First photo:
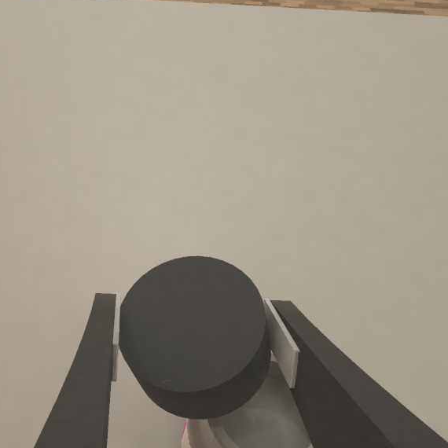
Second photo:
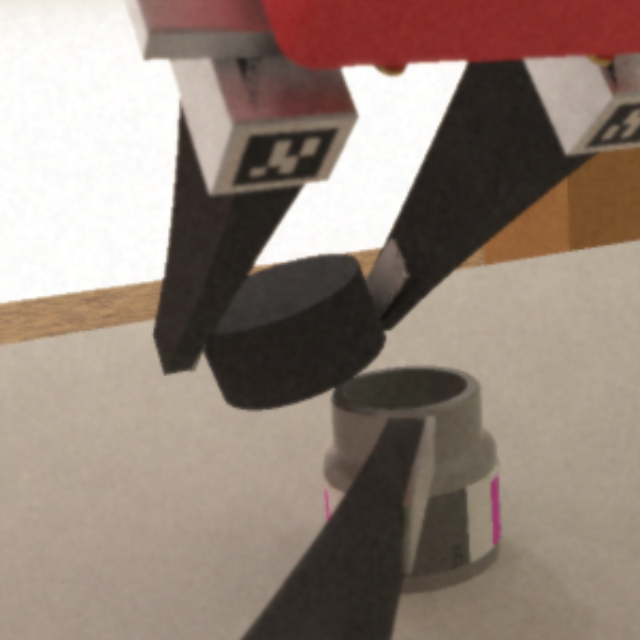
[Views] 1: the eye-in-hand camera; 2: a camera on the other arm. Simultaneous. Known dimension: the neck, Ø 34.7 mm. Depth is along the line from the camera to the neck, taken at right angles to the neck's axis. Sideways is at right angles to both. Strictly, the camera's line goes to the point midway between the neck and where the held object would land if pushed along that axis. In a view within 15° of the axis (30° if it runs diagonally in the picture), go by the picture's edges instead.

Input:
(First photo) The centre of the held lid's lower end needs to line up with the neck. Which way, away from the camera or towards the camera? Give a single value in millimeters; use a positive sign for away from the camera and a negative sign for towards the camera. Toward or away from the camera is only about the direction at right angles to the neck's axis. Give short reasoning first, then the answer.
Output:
The first photo: leading end at (200, 351), neck at (267, 407)
The second photo: leading end at (305, 364), neck at (406, 387)
Let g be the gap along the axis, d the offset away from the first photo's camera, and s the offset to the right in the first photo
s ≈ -22.6 mm
In the first photo it looks 2.9 mm out along the axis: 0.42 g + 0.9 d + 0.14 s = 2.9
In the second photo it looks 7.1 mm out along the axis: 0.95 g + 0.32 d = 7.1
Solving: g = 6.2 mm, d = 3.9 mm
So: -3.9
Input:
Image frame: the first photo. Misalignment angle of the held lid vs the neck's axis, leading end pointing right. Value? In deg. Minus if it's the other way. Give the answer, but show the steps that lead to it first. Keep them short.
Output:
Leading end at (200, 351)
10 mm back along its center line: (194, 334)
If it were straight, that would be at (205, 334)
The difference has a component of 9.6 px left
At about 3.76 px/mm, that's 9.6 / 3.76 = 2.6 mm
Its tail end leans asin(2.6 / 10) = 15° that way, so its leading end points right
So: 15
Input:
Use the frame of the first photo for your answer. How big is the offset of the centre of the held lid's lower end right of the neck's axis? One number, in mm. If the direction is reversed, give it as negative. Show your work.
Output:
Leading end at (200, 351), neck at (267, 407)
Gap along the axis ≈ 6.2 mm
Pushed straight on, it lands at (198, 360)
Its miss has a component of 82.2 px left
Scale that way ≈ 3.64 px/mm
Offset = 82.2 / 3.64 = 22.6 mm
So: -22.6
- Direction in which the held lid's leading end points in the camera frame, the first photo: [0.25, 0.61, 0.75]
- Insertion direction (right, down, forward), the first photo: [-0.04, 0.63, 0.78]
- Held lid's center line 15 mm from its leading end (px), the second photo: (282, 307)
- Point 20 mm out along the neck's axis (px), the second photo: (400, 304)
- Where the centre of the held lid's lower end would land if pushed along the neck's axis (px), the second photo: (307, 390)
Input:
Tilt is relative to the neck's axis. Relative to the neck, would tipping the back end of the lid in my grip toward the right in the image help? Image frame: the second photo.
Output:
Yes
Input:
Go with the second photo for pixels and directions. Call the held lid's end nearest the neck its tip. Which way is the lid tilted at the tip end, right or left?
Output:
Right
